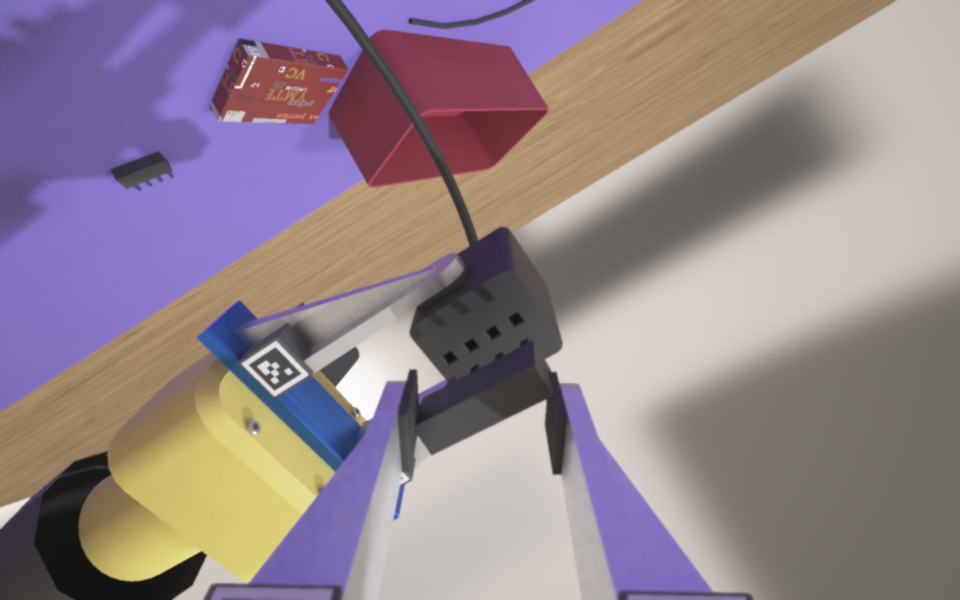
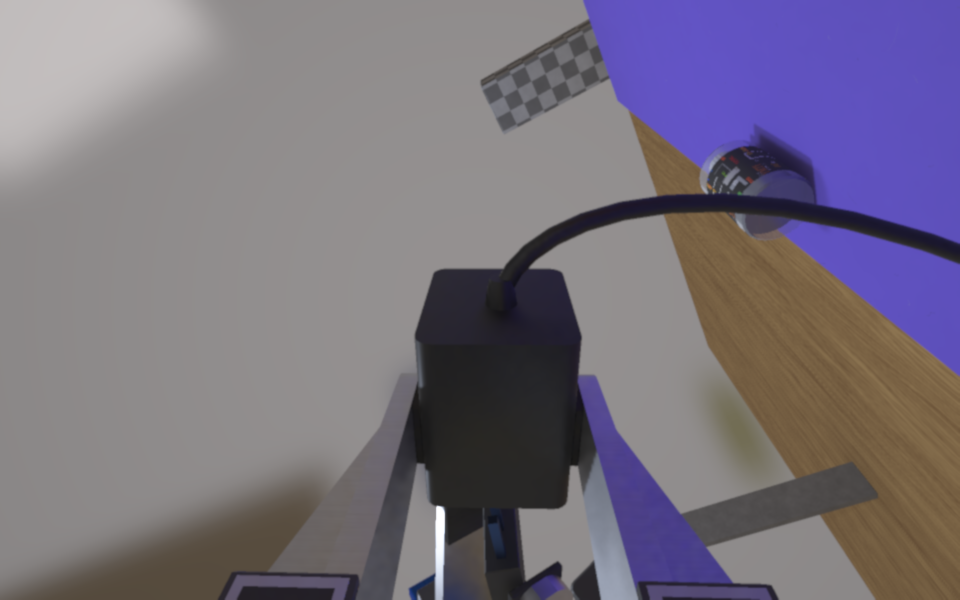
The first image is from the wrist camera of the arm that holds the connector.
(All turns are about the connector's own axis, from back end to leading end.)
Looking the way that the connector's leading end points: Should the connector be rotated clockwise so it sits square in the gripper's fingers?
yes
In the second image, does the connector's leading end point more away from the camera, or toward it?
toward
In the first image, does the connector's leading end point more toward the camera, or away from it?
away
